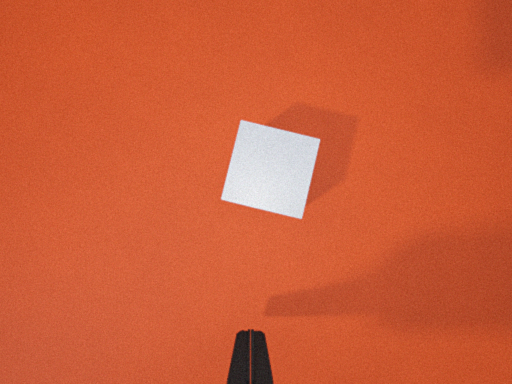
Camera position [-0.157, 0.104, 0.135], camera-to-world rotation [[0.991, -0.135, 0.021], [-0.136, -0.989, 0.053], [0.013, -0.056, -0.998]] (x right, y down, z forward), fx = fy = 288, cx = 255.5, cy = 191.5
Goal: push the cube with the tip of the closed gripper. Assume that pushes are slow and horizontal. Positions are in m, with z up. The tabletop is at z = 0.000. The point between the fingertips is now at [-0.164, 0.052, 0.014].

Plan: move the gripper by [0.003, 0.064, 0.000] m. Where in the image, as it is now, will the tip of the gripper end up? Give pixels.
[237, 179]

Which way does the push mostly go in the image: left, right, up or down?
up

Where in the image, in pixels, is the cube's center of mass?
[268, 173]

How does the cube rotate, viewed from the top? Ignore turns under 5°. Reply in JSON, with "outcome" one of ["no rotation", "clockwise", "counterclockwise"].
{"outcome": "clockwise"}
